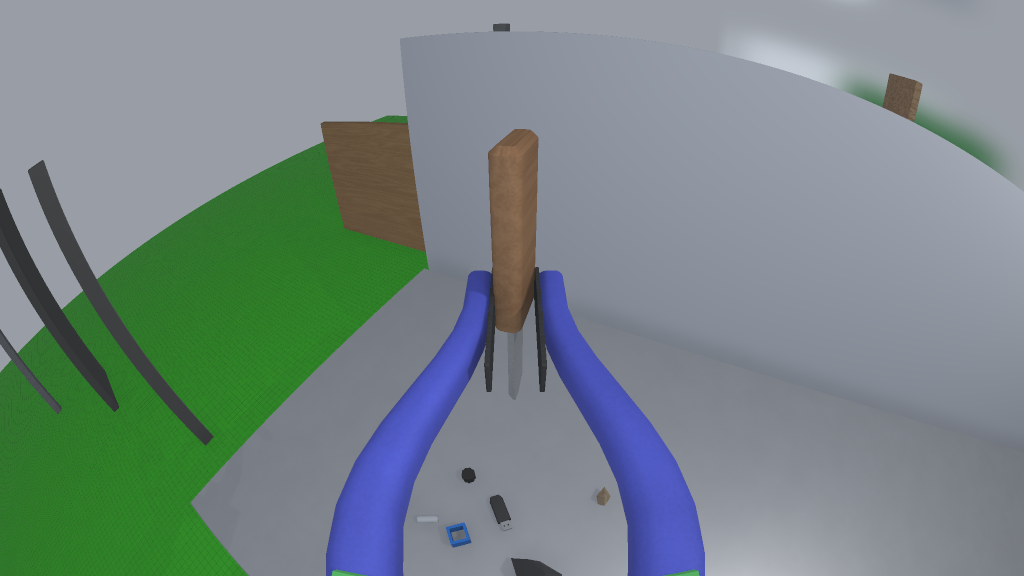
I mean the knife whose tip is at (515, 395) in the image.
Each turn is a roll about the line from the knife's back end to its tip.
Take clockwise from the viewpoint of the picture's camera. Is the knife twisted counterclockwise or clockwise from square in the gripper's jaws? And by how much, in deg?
15° clockwise
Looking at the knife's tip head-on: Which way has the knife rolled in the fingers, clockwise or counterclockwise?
counterclockwise
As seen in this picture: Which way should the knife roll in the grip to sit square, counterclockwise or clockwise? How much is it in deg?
15° counterclockwise
